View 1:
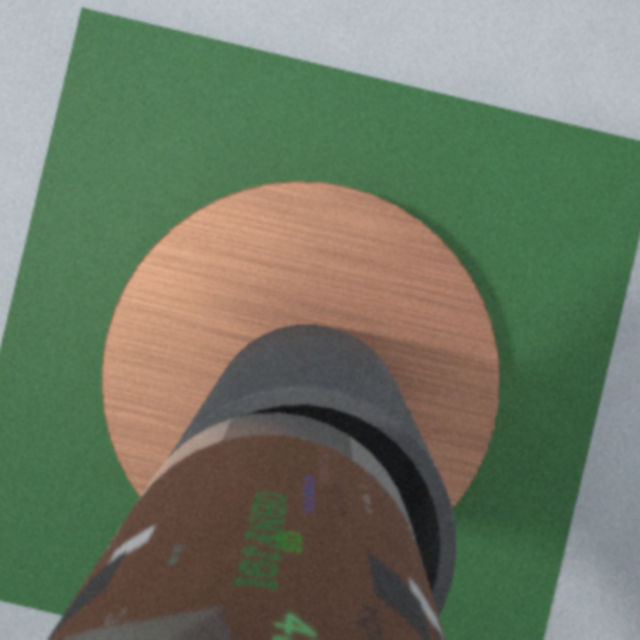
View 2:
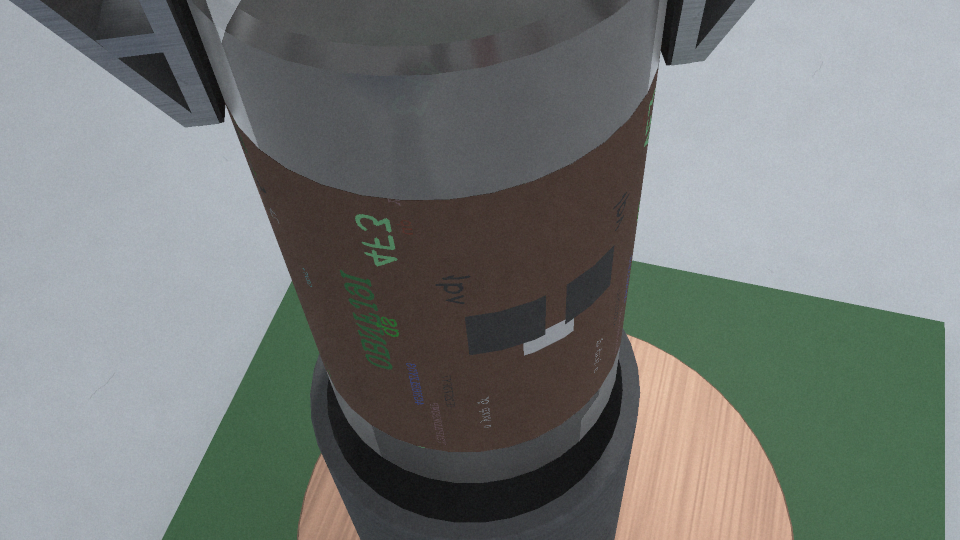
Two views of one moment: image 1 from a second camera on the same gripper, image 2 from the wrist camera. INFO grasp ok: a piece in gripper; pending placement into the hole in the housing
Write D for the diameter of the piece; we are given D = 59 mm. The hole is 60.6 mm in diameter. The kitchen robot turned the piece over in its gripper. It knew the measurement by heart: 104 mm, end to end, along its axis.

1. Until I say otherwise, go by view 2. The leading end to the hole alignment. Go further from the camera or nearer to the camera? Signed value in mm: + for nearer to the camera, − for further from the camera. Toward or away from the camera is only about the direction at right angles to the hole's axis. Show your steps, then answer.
View 2: leading end at (474, 353), hole at (473, 379)
View 1: leading end at (272, 549), hole at (299, 545)
Let g be the gap along the axis, d the offset away from view 2's camera, and s the offset to the right in view 2
s ≈ 0.7 mm
In view 2 it looks 5.5 mm out along the axis: 0.49 g + 0.87 d = 5.5
In view 1 it looks -5.6 mm across the axis (right is positive): -0.98 d - 0.21 s = -5.6
Solving: g = 1.3 mm, d = 5.6 mm
Answer: 5.6
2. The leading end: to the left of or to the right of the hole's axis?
Right
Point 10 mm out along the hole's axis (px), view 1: (297, 571)
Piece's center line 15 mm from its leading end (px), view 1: (266, 589)
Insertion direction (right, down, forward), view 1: [0.00, 0.00, 1.00]
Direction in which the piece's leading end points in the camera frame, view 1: [0.00, 0.00, 1.00]
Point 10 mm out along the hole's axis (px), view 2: (470, 354)
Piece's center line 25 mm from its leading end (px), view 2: (466, 283)
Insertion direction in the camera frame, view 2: [0.05, 0.59, 0.81]
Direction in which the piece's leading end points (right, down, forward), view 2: [0.05, 0.59, 0.81]
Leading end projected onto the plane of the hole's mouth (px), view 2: (474, 356)
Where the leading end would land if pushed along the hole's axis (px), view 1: (272, 546)
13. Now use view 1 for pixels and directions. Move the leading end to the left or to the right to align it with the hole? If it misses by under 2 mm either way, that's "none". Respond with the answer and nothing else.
Right
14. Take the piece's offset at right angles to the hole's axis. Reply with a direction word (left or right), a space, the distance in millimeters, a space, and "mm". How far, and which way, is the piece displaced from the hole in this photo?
left 5.6 mm
